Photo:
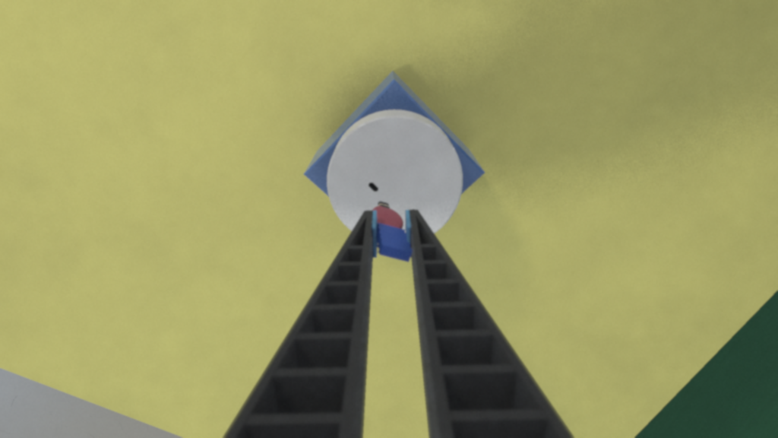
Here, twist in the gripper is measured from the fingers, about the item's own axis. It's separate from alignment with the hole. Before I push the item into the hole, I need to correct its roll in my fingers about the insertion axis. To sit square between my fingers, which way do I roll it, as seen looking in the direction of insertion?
Counterclockwise

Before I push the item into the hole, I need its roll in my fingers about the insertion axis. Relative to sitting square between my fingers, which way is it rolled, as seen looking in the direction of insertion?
Clockwise

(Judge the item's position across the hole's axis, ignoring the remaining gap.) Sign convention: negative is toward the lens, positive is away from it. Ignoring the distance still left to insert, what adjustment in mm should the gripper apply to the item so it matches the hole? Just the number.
-4

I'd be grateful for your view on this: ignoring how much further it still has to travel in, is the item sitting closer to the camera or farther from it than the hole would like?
farther

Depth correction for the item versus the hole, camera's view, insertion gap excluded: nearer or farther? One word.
nearer

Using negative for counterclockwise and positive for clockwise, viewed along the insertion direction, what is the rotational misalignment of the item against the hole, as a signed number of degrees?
-28°

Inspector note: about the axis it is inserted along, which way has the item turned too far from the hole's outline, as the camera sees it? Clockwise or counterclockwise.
counterclockwise

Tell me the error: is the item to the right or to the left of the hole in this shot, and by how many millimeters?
To the right, 4 millimeters

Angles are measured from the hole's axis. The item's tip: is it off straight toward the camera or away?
Away, by 5°.

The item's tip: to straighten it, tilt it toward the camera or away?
Toward, by 5°.

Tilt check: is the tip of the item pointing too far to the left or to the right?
left
